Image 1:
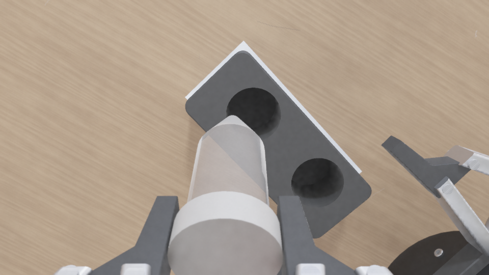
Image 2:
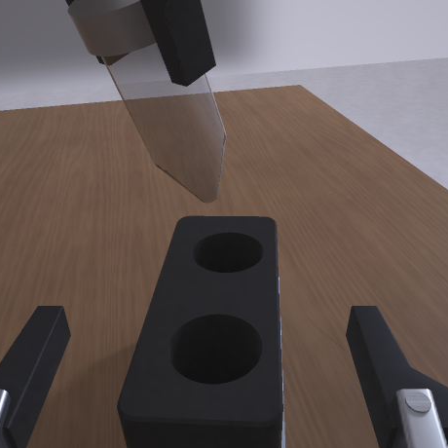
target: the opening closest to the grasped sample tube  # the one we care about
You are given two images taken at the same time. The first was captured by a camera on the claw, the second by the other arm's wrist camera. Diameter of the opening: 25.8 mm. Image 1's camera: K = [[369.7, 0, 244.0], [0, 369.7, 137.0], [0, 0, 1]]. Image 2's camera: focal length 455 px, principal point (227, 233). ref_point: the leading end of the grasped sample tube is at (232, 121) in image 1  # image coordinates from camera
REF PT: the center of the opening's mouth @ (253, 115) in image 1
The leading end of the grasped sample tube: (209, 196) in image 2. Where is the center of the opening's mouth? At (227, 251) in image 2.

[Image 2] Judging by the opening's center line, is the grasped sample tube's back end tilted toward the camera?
Yes
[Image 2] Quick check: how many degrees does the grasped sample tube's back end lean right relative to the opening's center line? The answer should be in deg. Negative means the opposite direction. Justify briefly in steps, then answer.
Tip at (209, 196)
50 mm back along its center line: (155, 64)
If it were straight, that would be at (200, 44)
The difference has a component of 44.2 px left
At about 3.52 px/mm, that's 44.2 / 3.52 = 12.6 mm
Its back end leans asin(12.6 / 50) = 15° that way, so its tip points right
Final answer: -15
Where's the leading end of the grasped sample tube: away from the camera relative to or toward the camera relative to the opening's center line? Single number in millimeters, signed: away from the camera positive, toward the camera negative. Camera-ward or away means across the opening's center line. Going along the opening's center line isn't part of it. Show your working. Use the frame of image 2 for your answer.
Tip at (209, 196), opening at (227, 251)
Gap along the axis ≈ 18.5 mm
Pushed straight in, it lands at (212, 241)
Its miss has a component of 10.9 px away from the camera
Scale that way ≈ 1.5 px/mm
Offset = 10.9 / 1.5 = 7.3 mm
Final answer: 7.3
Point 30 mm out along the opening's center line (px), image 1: (255, 129)
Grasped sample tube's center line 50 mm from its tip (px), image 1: (228, 205)
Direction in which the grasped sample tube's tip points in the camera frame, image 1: [0.00, -0.55, 0.84]
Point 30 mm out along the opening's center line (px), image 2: (224, 174)
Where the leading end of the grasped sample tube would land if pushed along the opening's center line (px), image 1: (233, 114)
